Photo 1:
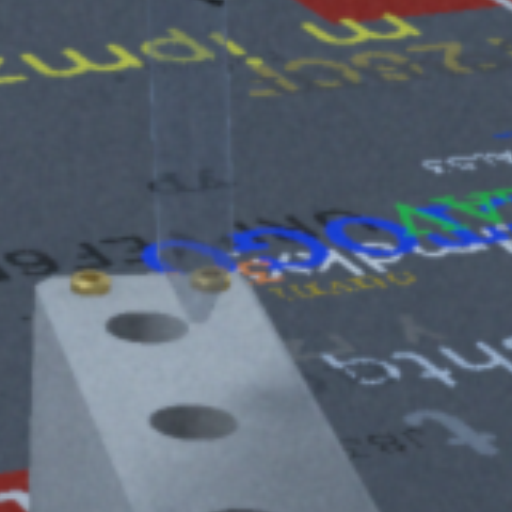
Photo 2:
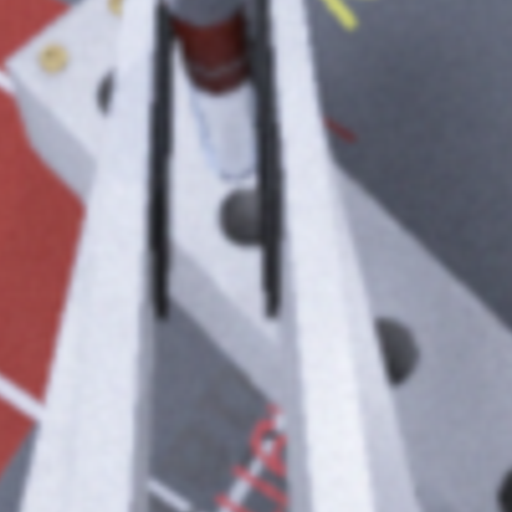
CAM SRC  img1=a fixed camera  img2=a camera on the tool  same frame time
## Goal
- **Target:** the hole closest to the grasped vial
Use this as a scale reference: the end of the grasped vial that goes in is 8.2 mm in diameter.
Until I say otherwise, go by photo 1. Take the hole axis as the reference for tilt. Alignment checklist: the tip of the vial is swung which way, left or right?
right
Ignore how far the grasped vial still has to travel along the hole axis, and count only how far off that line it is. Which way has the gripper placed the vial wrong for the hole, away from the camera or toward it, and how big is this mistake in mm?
Away from the camera, 4 mm.
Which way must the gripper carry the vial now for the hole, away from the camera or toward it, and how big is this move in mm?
Toward the camera, 4 mm.
